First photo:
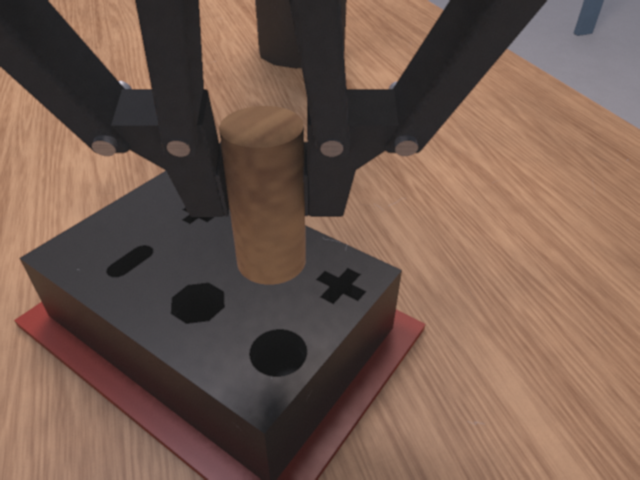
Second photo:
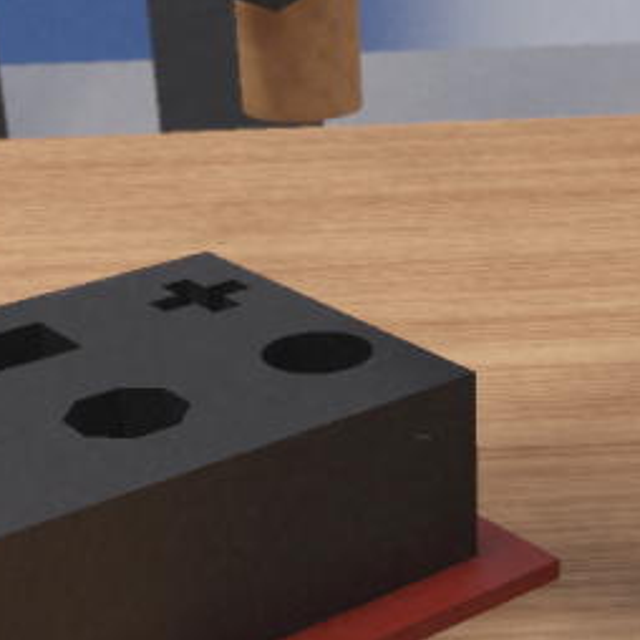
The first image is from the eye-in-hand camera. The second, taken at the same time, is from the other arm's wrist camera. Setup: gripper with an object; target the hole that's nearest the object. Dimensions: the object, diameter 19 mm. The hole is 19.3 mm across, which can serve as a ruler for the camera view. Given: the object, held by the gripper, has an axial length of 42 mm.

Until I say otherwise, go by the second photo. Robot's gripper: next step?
It's lined up and straight, so slide it straight in.
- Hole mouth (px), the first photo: [278, 352]
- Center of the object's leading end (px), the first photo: [271, 259]
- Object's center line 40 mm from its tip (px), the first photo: [262, 132]
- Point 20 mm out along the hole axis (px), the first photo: [275, 312]
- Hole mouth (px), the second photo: [317, 352]
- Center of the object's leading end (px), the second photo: [302, 106]
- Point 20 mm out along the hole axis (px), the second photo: [310, 239]
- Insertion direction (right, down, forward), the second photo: [0.02, 0.87, 0.49]
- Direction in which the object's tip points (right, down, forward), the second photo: [0.02, 0.87, 0.49]
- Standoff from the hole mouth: 41.9 mm
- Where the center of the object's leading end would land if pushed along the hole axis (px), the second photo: [317, 352]
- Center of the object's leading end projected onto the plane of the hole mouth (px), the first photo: [278, 351]
